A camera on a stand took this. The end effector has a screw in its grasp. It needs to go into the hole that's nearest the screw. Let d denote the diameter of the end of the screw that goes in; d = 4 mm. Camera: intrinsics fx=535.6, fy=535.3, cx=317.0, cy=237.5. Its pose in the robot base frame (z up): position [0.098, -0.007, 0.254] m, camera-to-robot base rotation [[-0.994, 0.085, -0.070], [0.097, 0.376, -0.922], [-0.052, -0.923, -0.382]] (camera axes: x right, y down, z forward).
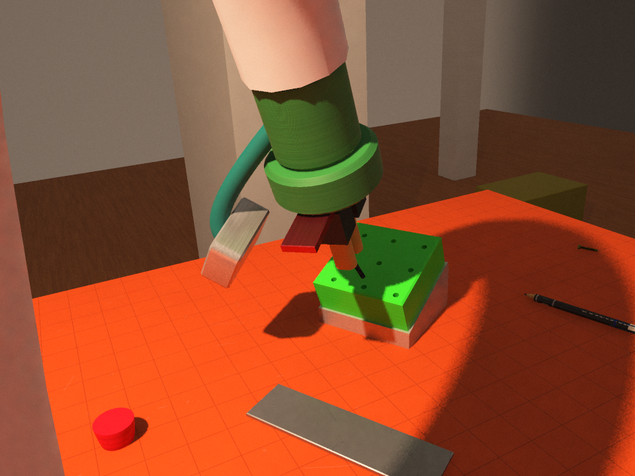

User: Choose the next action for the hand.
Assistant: Swing the screw's tail end 14° right and 7° towards the camera, pivoting on its tip. Move the screw 2 mm left and 3 mm towards the camera. Then push it straight in.

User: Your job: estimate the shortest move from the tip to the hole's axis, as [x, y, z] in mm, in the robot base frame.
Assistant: [1.6, 2.6, -1.1]

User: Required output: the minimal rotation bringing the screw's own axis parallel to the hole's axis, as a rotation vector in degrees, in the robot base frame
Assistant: [-7, -13, 5]

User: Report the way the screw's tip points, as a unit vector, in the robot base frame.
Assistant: [-0.45, -0.13, -0.88]

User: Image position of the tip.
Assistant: (363, 277)

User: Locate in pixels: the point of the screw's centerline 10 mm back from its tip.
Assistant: (357, 268)

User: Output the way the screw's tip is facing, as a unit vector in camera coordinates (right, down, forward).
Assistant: [0.48, 0.73, 0.49]

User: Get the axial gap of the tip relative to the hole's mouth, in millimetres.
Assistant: 8

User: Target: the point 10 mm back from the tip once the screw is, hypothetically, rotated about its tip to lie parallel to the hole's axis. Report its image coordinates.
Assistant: (361, 268)

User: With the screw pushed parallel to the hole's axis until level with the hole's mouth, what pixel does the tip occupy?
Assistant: (365, 284)
